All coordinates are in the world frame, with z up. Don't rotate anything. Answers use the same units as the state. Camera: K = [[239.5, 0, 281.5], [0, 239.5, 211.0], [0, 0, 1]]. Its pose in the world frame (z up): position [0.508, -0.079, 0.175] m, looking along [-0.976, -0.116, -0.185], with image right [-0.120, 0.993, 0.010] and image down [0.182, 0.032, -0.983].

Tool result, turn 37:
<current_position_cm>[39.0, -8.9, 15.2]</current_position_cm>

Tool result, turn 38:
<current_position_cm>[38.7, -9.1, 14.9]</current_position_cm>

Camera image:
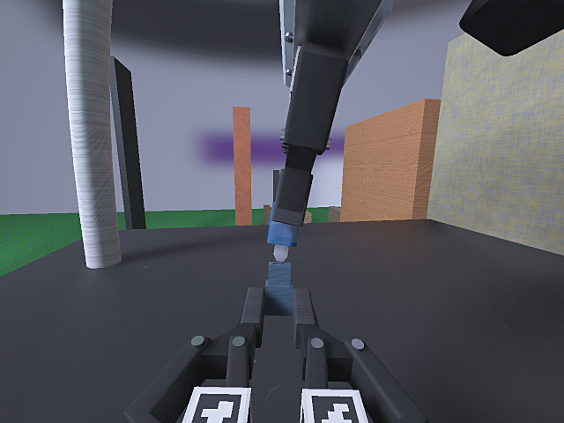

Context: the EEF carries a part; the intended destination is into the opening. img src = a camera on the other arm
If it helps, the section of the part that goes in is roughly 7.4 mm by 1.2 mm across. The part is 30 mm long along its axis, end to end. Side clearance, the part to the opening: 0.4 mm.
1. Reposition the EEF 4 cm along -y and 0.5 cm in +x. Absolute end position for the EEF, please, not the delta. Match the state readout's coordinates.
[39.2, -13.1, 14.9]

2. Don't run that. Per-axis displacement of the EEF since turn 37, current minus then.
[-0.3, -0.2, -0.3]
